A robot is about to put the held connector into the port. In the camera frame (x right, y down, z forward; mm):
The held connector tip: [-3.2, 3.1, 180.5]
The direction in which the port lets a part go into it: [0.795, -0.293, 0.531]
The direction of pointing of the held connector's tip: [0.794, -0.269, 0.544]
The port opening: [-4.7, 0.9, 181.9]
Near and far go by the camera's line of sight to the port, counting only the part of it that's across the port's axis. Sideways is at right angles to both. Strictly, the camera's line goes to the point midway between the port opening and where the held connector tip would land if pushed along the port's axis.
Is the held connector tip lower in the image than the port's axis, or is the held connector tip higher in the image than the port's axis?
Lower
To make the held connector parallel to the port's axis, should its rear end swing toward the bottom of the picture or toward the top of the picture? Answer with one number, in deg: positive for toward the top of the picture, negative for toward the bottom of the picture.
-1.2
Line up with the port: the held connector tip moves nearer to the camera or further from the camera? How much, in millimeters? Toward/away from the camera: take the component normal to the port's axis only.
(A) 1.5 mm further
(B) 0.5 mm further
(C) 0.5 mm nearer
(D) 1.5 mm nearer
A
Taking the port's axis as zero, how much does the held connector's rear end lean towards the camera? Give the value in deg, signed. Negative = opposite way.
0.9
